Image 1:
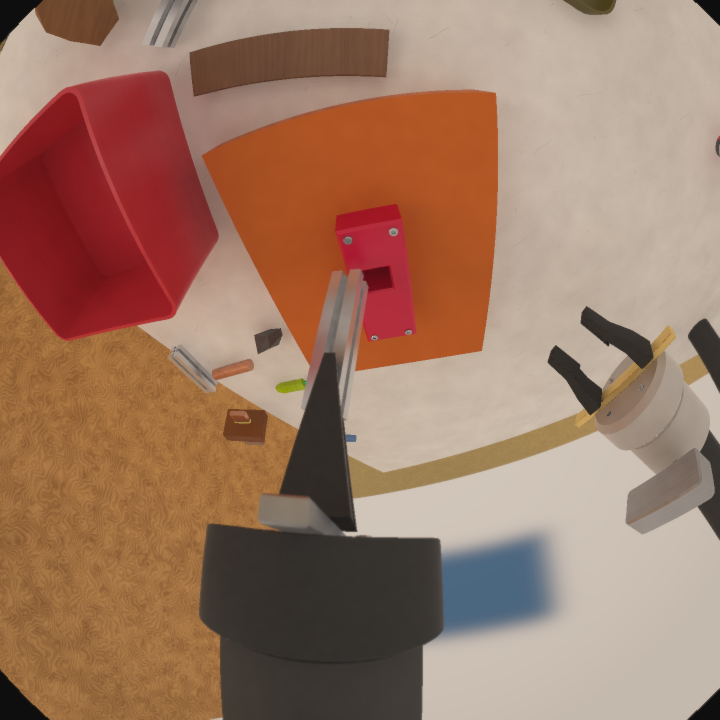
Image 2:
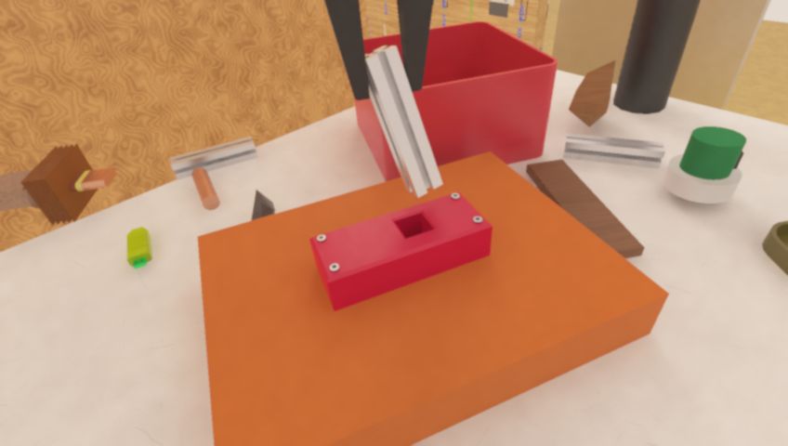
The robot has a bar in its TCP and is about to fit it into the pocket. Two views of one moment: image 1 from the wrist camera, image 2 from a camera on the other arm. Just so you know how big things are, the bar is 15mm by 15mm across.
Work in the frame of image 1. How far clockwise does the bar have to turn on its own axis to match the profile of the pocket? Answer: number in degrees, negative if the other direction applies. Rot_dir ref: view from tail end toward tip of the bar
3
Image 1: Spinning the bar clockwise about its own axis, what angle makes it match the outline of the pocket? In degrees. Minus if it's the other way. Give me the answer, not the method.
3
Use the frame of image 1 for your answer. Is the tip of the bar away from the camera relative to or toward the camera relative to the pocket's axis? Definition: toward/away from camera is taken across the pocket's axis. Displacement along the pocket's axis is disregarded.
Toward
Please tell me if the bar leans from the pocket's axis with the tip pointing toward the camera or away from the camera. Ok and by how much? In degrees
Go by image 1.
14° toward
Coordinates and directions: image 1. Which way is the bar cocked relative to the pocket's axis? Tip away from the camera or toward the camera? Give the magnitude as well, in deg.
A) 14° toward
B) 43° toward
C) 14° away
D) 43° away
A
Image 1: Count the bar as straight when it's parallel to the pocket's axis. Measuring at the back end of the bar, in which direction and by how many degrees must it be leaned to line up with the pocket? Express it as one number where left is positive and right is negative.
-11°
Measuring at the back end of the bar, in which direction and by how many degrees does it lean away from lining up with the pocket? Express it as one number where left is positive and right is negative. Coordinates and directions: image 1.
+11°
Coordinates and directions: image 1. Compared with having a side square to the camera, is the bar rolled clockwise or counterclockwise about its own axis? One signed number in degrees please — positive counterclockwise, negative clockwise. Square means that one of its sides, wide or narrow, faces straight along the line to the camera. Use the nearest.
25
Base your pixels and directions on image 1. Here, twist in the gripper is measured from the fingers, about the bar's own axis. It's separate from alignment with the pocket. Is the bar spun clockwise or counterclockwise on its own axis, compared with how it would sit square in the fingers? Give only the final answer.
Counterclockwise
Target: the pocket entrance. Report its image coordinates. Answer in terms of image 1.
(377, 280)
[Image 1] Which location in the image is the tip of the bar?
(350, 279)
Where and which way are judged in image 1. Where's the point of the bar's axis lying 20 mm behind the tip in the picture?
(344, 311)
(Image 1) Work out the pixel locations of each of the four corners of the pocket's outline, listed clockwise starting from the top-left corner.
(360, 272), (389, 266), (393, 288), (366, 293)
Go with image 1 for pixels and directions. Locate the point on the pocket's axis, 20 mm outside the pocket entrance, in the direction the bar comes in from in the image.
(380, 303)
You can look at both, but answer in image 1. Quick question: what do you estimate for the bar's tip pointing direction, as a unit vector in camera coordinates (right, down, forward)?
[0.13, -0.90, 0.41]
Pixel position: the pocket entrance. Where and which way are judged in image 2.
(413, 223)
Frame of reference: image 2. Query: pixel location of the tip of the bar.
(424, 186)
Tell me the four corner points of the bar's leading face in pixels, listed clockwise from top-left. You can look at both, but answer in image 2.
(406, 189), (429, 176), (442, 184), (418, 197)
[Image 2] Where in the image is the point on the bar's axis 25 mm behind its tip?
(408, 144)
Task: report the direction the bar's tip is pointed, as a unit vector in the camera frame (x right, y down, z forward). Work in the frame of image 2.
[0.34, 0.80, 0.49]
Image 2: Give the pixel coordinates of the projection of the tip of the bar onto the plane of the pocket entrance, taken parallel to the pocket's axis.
(424, 203)
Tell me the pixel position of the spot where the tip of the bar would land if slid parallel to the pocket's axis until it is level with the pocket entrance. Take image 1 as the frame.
(350, 267)
